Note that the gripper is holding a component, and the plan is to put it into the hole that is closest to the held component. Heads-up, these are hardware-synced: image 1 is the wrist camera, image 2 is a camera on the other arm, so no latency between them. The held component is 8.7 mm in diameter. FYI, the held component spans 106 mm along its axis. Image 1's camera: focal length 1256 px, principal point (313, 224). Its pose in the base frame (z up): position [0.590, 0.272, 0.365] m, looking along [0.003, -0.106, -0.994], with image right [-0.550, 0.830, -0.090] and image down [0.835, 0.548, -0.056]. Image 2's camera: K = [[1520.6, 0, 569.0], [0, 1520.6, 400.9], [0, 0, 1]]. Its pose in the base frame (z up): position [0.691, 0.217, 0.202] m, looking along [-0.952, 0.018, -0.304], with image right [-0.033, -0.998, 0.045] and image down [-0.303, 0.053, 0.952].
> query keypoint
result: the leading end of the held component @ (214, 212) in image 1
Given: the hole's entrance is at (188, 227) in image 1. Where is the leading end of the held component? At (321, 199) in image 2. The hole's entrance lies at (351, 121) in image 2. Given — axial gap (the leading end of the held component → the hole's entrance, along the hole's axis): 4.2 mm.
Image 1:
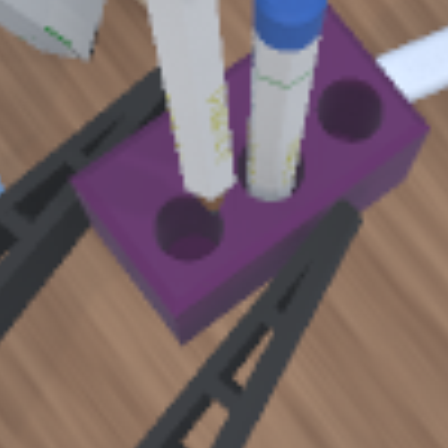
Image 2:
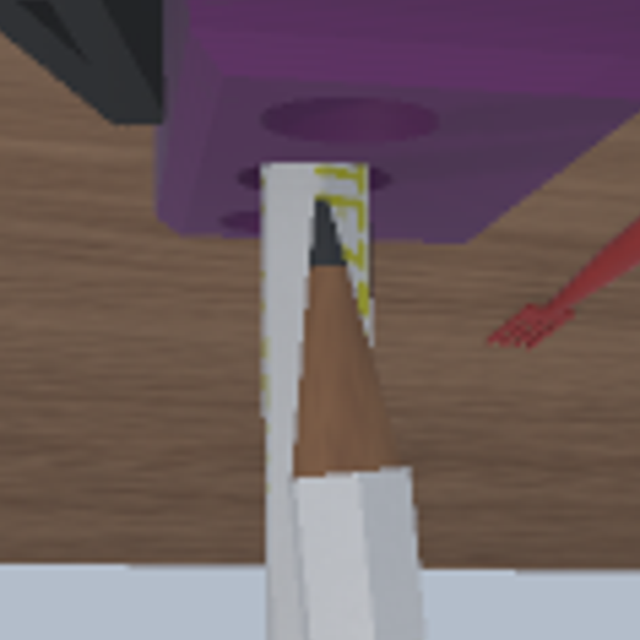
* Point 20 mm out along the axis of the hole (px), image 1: (184, 197)
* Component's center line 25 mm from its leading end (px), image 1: (206, 158)
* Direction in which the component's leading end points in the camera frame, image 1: [-0.03, 0.31, 0.95]
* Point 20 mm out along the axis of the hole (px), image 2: (355, 430)
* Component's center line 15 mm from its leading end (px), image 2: (342, 421)
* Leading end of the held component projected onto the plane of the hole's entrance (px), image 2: (320, 137)
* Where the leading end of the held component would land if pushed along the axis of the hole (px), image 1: (214, 218)
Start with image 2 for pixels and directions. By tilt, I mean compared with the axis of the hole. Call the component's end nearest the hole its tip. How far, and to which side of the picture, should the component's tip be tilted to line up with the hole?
5° to the right
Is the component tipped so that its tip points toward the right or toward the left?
Its tip points toward the left.
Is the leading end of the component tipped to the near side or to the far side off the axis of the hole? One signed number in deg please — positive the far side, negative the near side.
-2
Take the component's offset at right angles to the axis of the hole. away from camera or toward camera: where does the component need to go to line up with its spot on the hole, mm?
toward camera, 4.3 mm
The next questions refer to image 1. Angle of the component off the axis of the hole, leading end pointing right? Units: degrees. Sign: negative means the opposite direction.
2
